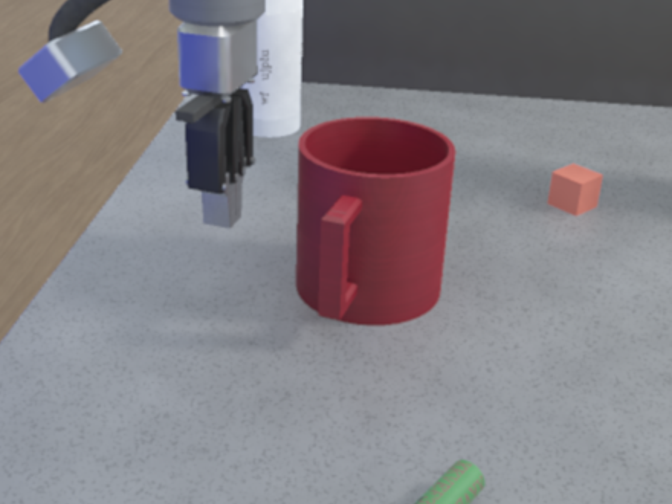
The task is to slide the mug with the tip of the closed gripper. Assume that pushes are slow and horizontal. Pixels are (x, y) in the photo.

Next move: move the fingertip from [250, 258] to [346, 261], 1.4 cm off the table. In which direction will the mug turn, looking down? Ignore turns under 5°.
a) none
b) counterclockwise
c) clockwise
c
